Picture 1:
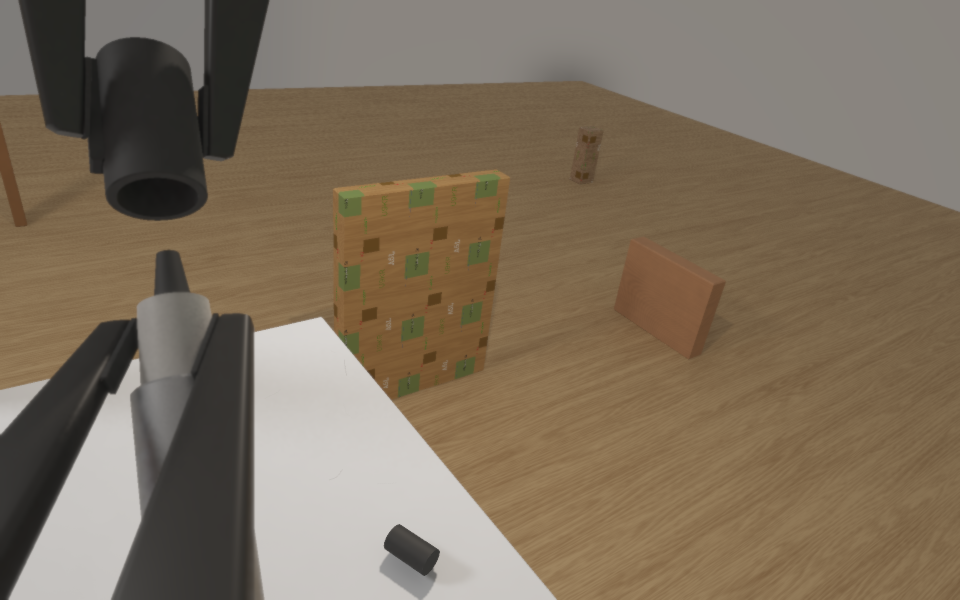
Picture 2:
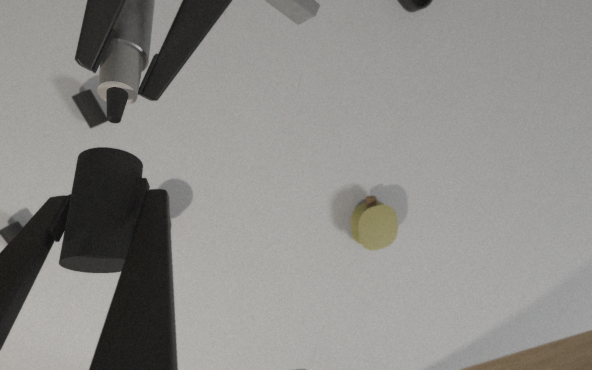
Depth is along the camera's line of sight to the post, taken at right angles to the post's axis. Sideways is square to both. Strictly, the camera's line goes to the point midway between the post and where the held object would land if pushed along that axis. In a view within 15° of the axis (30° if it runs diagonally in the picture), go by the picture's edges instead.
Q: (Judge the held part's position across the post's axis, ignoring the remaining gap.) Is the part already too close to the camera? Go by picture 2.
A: No
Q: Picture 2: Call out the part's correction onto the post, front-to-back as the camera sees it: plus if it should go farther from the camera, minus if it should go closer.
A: -3.1 mm
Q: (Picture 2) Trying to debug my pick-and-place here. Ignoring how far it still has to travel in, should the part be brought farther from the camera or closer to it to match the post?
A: Closer
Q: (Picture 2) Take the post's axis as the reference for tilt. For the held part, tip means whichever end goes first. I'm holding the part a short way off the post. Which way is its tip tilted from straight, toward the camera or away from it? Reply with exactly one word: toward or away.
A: toward
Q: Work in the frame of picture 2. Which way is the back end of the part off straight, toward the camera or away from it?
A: Away from the camera, by 2°.
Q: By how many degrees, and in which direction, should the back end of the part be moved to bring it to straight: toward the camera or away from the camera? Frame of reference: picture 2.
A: 2°, toward the camera
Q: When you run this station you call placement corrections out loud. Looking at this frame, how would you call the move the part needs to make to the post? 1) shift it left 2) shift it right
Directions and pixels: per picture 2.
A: 1
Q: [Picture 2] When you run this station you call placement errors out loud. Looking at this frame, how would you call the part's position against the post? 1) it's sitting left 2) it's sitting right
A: 2
